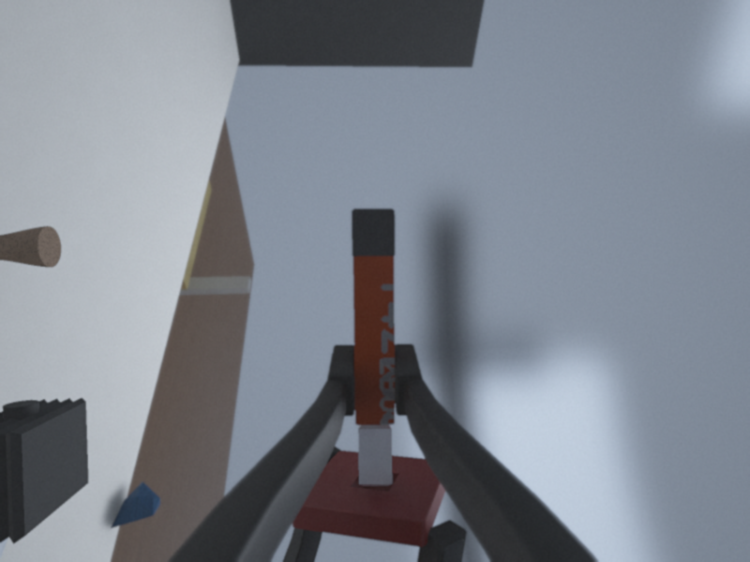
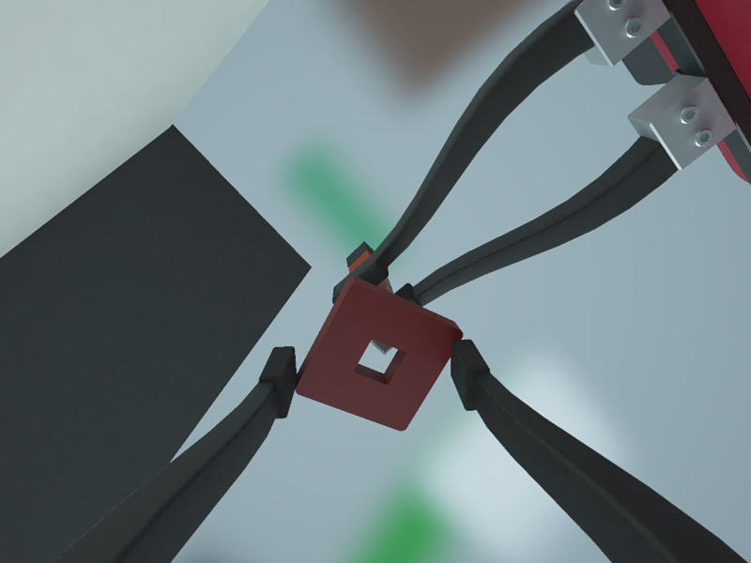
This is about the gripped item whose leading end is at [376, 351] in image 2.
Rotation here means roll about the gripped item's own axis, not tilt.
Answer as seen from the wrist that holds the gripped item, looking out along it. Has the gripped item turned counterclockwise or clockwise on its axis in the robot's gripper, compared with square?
clockwise
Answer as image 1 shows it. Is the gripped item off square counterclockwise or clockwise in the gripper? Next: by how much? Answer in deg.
30° counterclockwise
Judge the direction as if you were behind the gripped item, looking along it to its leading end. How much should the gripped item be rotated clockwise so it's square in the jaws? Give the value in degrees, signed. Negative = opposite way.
-30
